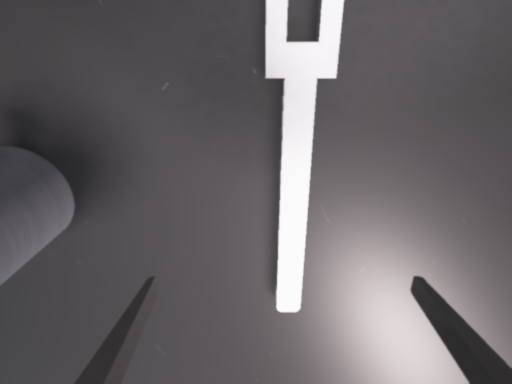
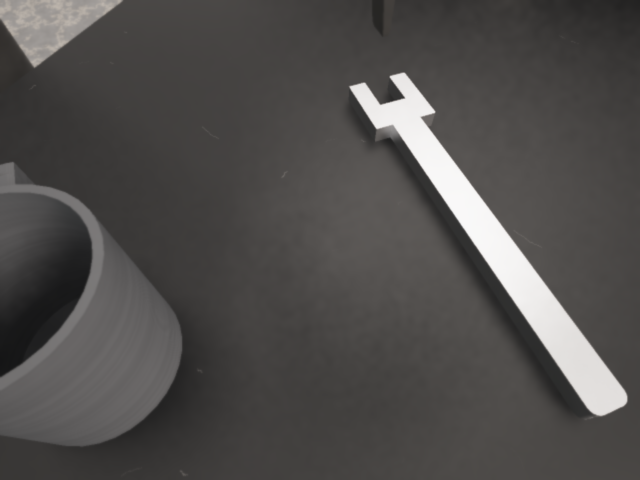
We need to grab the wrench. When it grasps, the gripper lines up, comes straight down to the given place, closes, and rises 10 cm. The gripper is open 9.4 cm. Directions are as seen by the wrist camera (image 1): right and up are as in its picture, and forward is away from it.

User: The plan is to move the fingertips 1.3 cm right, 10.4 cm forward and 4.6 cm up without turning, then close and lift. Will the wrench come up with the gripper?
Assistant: Yes
